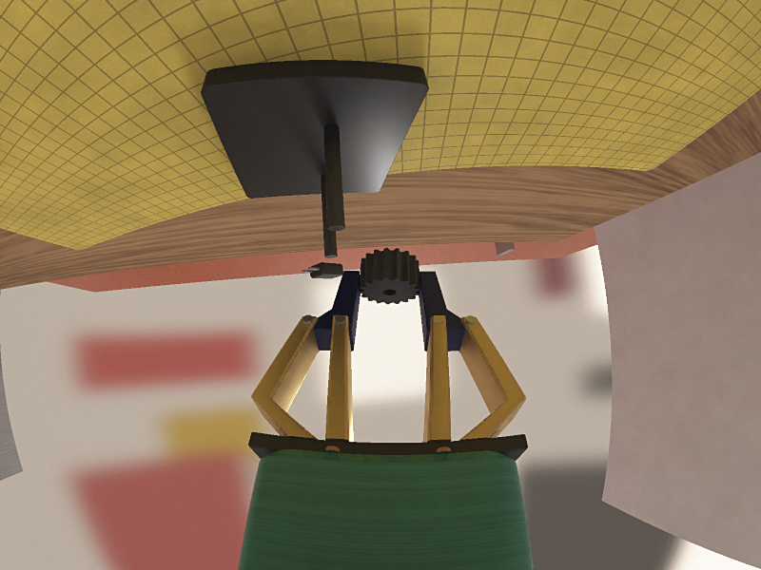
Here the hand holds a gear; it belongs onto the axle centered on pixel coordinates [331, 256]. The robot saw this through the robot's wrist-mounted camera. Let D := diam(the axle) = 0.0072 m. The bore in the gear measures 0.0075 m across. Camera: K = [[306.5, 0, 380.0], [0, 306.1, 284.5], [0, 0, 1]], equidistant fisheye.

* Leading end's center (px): (389, 263)
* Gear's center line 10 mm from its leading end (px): (389, 279)
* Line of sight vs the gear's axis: 59°
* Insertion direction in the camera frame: [-0.10, -0.99, 0.13]
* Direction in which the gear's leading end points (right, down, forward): [0.02, -0.89, 0.45]
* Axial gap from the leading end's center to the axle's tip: 6 mm
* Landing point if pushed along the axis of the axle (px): (388, 253)
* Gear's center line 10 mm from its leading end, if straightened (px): (391, 281)

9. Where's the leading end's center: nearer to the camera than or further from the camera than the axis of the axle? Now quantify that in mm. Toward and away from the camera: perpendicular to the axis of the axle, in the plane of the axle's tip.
Unclear from this view: somewhere between 4 mm further and 14 mm further. I'd look again from closer, or from another side.

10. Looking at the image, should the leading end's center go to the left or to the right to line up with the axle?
Left

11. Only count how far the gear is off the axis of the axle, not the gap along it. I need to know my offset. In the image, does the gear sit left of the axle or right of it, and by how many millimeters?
Right of it, 33 mm

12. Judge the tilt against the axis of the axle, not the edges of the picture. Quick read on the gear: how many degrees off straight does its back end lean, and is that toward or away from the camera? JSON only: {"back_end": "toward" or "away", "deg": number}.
{"back_end": "toward", "deg": 19}

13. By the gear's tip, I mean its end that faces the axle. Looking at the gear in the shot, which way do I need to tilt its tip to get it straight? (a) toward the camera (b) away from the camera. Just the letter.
a

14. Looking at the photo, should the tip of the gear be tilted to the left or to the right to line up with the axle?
To the left.

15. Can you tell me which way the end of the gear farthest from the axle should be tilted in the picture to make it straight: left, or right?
Right
